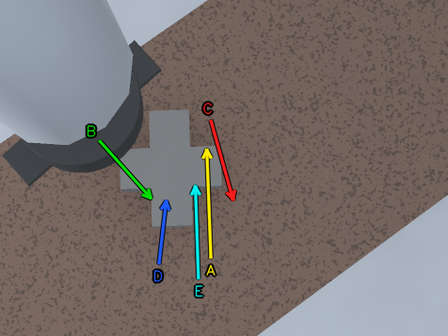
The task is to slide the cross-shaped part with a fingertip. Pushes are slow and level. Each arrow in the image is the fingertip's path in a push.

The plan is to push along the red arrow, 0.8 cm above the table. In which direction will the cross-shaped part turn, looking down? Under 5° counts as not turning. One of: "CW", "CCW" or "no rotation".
CW
